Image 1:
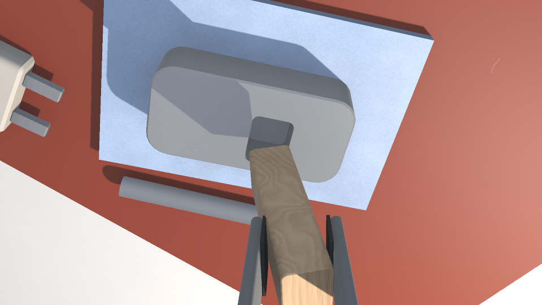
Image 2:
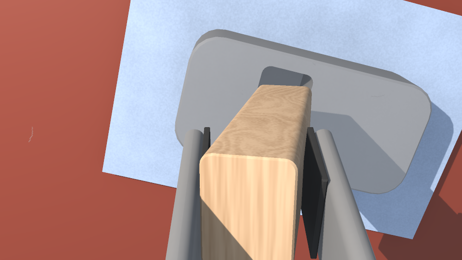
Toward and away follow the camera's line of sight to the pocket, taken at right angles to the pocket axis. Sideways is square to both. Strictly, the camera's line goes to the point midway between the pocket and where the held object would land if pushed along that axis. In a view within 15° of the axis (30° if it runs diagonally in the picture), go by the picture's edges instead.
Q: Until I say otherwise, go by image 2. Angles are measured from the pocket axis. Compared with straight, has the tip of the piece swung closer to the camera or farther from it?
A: farther
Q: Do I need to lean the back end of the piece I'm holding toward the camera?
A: No.
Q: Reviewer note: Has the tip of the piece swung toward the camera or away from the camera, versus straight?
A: The tip has swung 8° away from the camera.
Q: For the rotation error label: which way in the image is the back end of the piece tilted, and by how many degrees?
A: Left, 10°
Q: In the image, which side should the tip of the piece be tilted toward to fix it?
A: Left
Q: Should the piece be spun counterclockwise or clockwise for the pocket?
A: Clockwise
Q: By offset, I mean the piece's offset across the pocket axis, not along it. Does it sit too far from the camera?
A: No.
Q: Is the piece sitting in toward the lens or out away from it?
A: in
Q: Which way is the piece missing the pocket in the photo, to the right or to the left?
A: It's missing it to the left.
